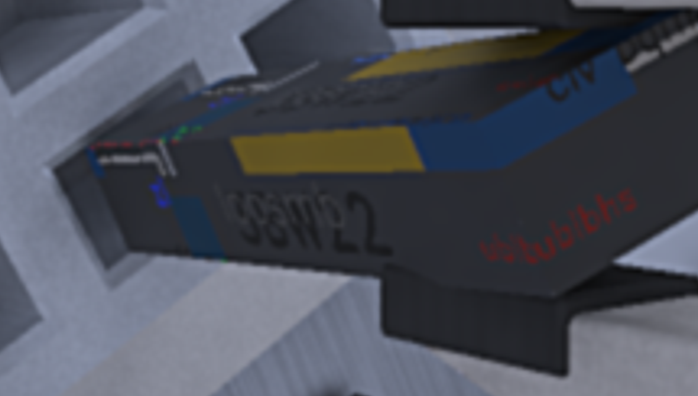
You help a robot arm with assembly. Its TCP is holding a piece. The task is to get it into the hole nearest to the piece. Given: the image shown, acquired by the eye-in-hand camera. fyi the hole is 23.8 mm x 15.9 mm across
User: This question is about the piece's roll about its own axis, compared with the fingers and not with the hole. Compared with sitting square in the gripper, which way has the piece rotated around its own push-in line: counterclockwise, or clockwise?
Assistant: It has rotated counterclockwise, by 23 degrees.
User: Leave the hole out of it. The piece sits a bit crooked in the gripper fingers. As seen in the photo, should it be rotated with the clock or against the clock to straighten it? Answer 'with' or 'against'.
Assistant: with
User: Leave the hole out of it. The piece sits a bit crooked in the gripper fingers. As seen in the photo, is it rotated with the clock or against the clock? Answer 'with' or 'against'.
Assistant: against
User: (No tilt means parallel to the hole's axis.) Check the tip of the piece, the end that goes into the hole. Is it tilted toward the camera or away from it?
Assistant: Away from it
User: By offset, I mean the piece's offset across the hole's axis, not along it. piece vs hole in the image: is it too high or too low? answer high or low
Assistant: high
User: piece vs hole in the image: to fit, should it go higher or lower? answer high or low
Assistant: low
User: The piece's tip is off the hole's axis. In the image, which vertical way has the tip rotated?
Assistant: Down
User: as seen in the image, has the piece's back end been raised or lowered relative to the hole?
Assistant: it's been raised.
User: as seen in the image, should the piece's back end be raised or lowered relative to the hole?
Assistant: it should be lowered.
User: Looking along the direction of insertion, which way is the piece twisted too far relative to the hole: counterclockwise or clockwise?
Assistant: clockwise
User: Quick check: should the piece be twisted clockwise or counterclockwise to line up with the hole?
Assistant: counterclockwise
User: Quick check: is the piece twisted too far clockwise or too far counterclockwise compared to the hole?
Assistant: clockwise
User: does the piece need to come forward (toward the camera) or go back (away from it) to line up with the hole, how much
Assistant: forward, 2 mm
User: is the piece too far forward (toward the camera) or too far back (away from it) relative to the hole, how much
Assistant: too far back, 2 mm
